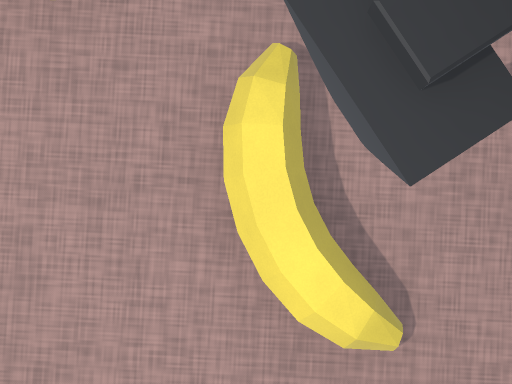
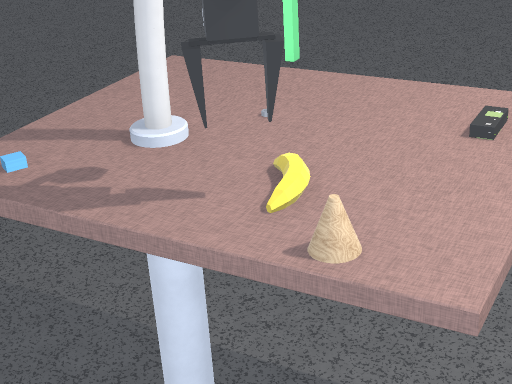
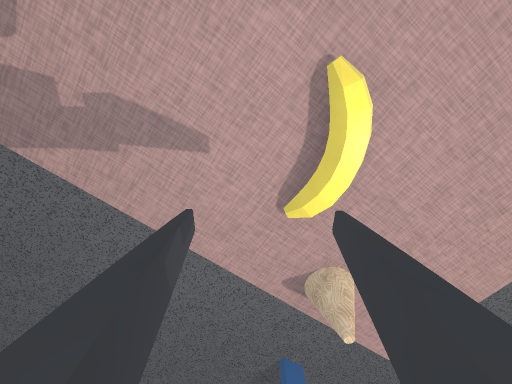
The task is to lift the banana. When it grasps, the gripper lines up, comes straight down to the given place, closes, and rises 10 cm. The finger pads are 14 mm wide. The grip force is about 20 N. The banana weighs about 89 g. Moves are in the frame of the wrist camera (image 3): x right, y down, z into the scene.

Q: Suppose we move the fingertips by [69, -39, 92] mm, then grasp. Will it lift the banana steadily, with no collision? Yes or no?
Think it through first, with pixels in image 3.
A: Open fingertips: [293, 167] and [373, 167]
Their height above the table: 3 mm
Way in: clear.
The fingers overlap it by 28 mm from their tips.
Width at the pads: 42 mm
Once gripped, the pads press on it head-on.
Weight: about 89 g
Center of mass: [335, 155], 16 mm horizontally from the middle of where it's gripped
The pads can hold that.
Answer: Yes

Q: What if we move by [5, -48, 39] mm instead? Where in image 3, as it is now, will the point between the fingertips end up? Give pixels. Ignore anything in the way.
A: [269, 145]

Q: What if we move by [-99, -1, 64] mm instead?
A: [141, 209]

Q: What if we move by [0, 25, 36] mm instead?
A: [262, 249]
